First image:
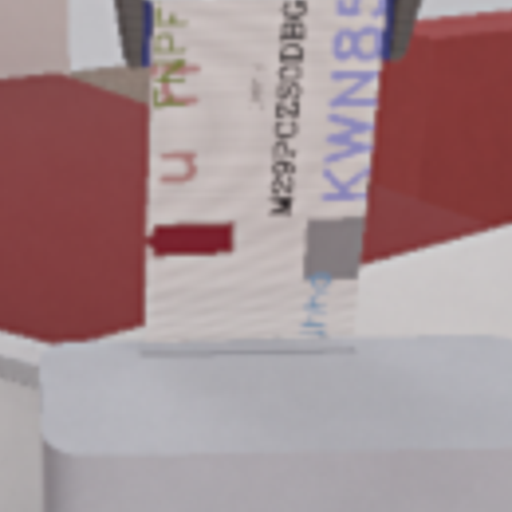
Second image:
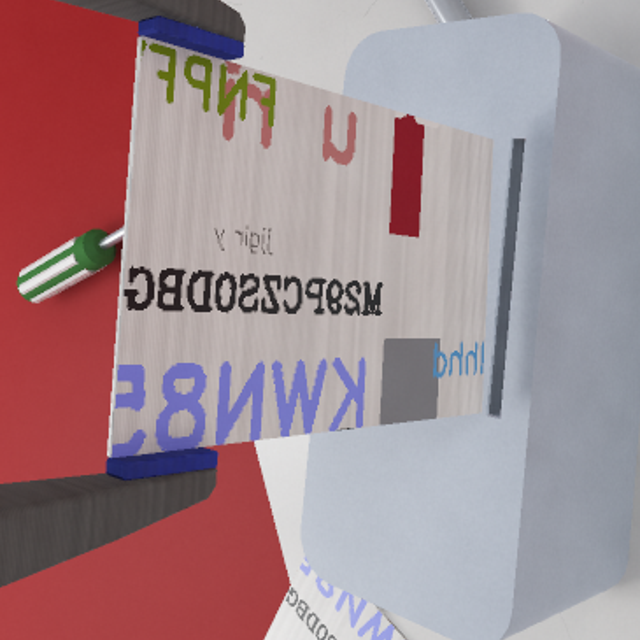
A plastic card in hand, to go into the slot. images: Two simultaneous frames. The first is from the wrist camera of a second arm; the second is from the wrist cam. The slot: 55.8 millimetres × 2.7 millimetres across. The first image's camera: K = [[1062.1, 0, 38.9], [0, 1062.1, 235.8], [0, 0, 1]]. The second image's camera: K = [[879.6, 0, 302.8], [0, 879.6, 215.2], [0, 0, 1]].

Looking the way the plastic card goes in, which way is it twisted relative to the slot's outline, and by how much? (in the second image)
Counterclockwise, 3°

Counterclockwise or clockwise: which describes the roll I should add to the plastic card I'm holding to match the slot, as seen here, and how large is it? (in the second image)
Clockwise, 3°.

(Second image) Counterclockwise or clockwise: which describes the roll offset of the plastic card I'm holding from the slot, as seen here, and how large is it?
Counterclockwise, 3°.

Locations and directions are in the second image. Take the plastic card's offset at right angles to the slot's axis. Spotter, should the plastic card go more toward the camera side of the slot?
Yes
